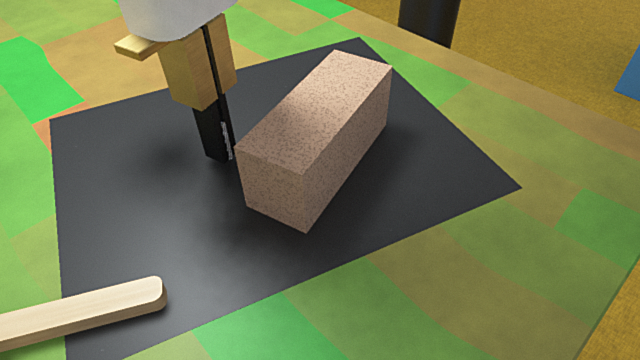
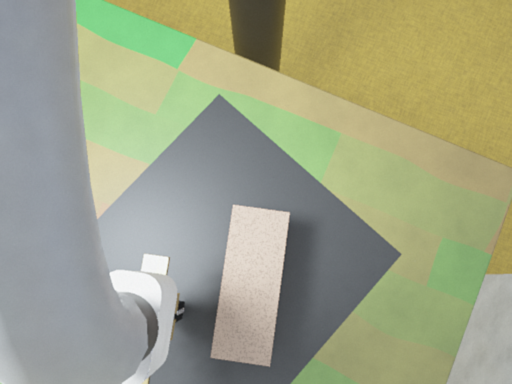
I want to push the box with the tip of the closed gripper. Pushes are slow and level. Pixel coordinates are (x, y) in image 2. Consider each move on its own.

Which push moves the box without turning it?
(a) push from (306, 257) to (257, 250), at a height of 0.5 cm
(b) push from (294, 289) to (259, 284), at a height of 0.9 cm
(b)

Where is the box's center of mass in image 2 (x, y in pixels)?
(251, 282)

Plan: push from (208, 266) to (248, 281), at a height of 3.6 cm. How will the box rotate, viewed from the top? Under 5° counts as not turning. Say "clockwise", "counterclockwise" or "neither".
neither

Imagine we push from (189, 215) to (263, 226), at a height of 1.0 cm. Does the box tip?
No.

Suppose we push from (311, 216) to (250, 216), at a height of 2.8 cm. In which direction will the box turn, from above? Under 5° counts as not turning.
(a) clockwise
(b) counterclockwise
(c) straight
b

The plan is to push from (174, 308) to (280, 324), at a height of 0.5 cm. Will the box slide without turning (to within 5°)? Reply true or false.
false

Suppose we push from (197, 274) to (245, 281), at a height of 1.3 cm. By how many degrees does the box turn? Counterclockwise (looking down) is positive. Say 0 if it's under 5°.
0

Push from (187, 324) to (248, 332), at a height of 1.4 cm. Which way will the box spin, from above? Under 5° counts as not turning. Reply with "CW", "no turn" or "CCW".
CCW

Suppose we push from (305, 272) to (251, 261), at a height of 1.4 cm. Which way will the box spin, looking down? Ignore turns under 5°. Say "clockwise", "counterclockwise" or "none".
counterclockwise

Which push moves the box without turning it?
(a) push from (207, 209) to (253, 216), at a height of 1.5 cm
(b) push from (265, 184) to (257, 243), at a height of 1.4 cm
(b)
